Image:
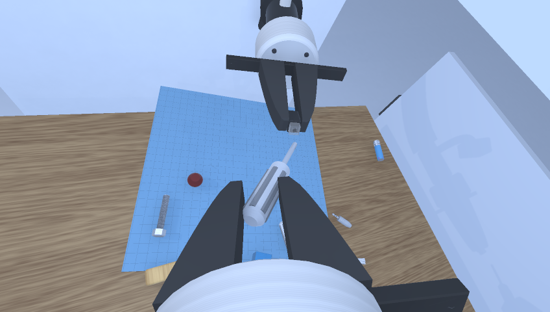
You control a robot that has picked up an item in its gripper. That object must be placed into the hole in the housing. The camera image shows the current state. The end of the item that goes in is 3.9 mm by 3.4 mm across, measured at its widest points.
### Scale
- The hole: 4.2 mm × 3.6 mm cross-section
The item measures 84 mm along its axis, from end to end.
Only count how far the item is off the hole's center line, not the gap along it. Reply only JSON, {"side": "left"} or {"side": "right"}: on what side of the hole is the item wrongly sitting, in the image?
{"side": "left"}

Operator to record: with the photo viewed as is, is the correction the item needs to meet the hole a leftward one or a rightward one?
Rightward

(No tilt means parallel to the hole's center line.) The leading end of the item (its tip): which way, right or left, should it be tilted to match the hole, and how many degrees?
Left, 24°

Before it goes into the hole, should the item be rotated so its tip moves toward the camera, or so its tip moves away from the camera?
It should be rotated so its tip moves toward the camera.
